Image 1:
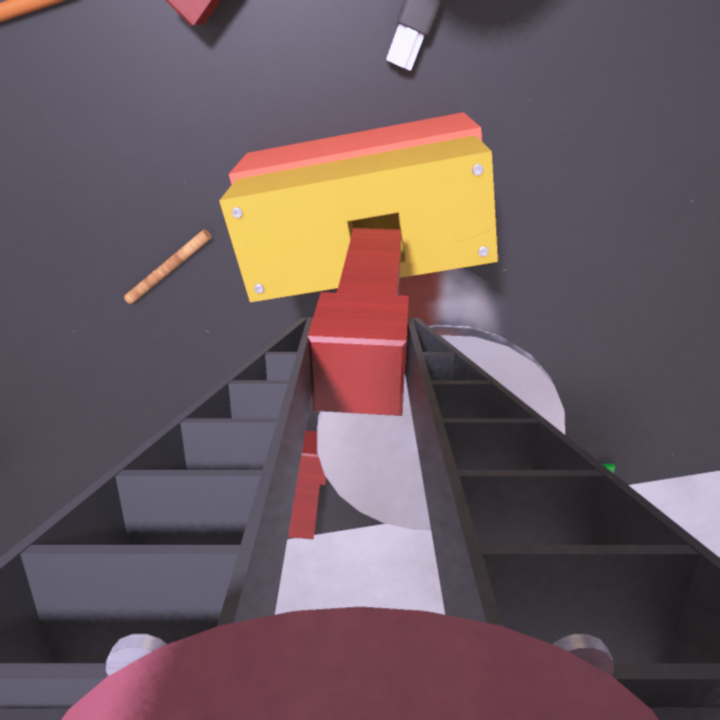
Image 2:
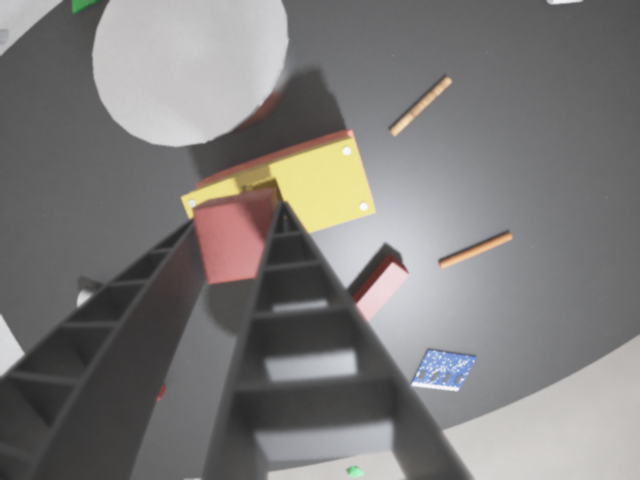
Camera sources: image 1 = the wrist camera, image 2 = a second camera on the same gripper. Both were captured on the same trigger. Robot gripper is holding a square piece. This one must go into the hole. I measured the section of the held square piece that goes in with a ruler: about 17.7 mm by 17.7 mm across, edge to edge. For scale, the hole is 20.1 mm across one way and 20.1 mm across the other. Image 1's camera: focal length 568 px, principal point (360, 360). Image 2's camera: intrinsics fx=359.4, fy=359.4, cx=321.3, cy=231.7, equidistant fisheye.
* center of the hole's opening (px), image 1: (377, 242)
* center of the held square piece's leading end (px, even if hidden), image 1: (377, 250)
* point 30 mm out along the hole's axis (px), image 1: (379, 270)
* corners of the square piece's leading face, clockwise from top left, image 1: (356, 229), (398, 231), (397, 269), (356, 268)
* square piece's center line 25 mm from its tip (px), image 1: (372, 281)
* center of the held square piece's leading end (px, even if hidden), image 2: (261, 205)
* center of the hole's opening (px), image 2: (264, 198)
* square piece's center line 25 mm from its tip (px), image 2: (255, 213)
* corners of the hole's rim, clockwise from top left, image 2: (241, 187), (275, 175), (287, 209), (253, 220)
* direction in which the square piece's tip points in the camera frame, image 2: [-0.07, -0.21, 0.98]
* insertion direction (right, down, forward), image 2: [0.01, -0.30, 0.95]
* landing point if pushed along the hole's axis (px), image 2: (264, 200)
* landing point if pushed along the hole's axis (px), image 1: (376, 238)
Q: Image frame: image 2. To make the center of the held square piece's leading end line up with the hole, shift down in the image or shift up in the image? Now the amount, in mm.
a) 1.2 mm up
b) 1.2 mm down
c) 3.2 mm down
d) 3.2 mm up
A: a
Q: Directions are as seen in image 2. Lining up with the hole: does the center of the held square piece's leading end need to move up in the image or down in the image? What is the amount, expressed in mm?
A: 1.2 mm up
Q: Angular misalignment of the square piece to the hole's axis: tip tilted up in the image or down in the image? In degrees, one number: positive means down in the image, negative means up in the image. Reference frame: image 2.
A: +6
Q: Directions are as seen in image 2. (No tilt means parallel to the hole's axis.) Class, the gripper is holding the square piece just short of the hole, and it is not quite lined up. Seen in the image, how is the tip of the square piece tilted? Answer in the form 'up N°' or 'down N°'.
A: down 6°
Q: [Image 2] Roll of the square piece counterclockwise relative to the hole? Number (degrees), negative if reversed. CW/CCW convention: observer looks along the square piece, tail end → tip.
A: -10
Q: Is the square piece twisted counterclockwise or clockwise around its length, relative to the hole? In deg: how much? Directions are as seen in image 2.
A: 10° clockwise
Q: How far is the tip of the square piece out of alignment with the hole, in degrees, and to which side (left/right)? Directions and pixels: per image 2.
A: 5 degrees, left
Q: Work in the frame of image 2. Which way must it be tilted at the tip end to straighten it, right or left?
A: right
